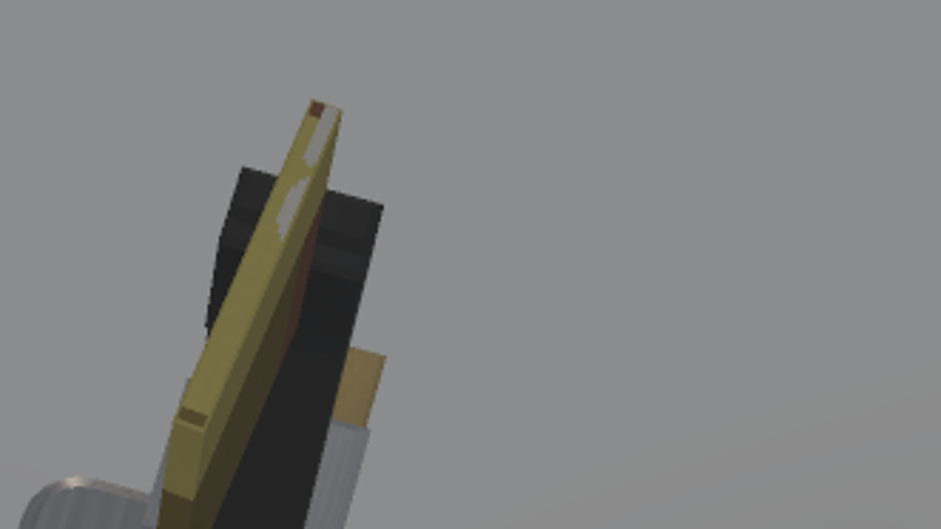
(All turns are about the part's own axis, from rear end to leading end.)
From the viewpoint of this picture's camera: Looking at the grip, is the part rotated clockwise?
Yes
